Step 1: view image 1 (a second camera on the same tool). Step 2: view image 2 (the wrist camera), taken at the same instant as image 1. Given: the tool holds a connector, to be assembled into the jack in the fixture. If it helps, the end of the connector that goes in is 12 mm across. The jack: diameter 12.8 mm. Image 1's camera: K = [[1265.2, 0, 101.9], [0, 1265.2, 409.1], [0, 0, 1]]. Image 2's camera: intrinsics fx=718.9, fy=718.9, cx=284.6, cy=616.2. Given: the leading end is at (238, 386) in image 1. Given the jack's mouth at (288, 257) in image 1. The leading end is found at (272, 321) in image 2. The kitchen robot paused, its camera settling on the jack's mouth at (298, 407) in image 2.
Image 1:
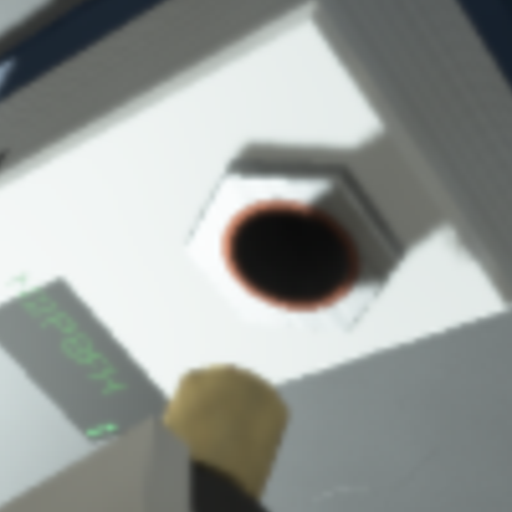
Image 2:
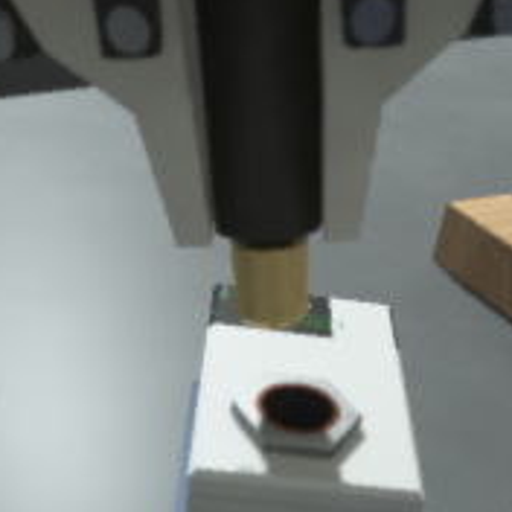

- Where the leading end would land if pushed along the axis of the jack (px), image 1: (266, 316)
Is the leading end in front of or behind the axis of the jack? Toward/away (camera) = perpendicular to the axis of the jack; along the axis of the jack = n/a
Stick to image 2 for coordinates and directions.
Behind
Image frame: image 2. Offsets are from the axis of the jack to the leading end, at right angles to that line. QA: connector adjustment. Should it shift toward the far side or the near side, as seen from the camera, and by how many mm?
Near side, 7 mm
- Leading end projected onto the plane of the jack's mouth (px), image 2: (265, 380)
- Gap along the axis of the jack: 11 mm
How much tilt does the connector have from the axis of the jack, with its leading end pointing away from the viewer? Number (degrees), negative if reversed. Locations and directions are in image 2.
-10
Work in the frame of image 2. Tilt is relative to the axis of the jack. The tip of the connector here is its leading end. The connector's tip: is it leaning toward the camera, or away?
toward
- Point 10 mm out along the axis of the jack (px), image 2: (307, 354)
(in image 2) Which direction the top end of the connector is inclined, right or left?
It is inclined to the left.
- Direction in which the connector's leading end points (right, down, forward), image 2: [0.04, 0.76, 0.65]
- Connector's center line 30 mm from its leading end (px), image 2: (262, 99)
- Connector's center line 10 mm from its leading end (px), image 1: (208, 468)
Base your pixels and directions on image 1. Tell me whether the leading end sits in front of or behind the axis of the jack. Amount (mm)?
Behind, 9 mm
